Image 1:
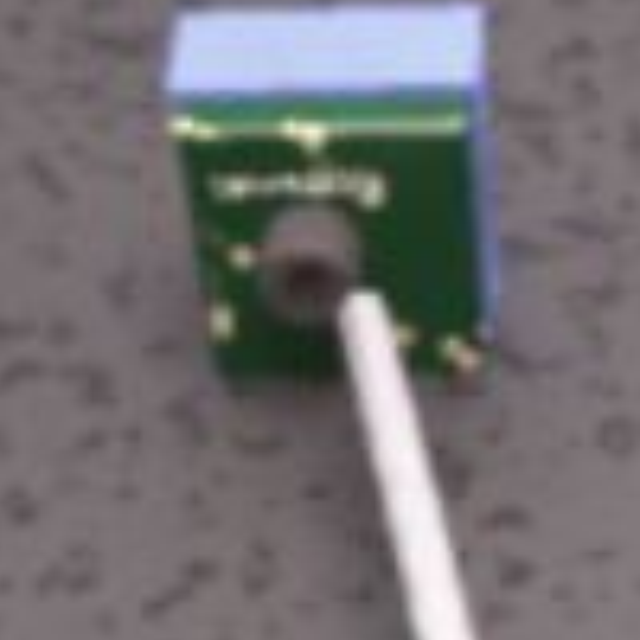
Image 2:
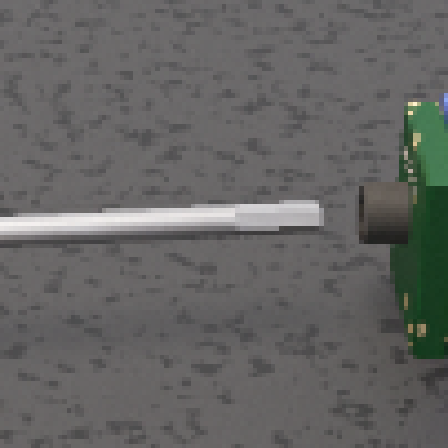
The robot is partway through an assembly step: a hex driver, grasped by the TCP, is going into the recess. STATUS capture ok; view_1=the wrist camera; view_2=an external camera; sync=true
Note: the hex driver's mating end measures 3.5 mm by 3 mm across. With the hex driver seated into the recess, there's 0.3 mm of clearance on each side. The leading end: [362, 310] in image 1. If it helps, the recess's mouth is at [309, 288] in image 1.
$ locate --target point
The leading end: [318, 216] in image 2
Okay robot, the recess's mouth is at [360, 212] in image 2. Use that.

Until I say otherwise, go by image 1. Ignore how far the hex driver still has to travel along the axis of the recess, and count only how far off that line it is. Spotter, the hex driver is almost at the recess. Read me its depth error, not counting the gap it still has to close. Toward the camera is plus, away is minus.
+2.3 mm
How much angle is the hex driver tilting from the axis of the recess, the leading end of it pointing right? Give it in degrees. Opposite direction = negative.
-10
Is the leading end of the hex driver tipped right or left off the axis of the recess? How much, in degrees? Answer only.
Left, 10 degrees
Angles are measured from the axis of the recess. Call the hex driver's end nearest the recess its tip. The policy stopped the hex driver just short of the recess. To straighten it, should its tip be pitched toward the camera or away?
Its tip should be pitched toward the camera.
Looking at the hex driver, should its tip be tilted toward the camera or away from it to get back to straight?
toward
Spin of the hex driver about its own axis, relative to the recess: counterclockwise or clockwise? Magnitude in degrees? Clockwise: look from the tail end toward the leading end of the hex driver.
Unclear from this view: probably between 35 degrees clockwise and 2 degrees counterclockwise. I'd look again from closer, or from another side.
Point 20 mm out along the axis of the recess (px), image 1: [292, 459]
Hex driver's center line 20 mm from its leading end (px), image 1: [405, 481]
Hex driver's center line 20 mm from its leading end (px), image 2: [145, 225]
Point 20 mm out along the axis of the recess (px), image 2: [185, 207]
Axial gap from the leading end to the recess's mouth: 5.3 mm
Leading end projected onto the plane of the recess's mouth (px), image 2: [365, 218]
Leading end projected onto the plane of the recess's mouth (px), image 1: [365, 268]
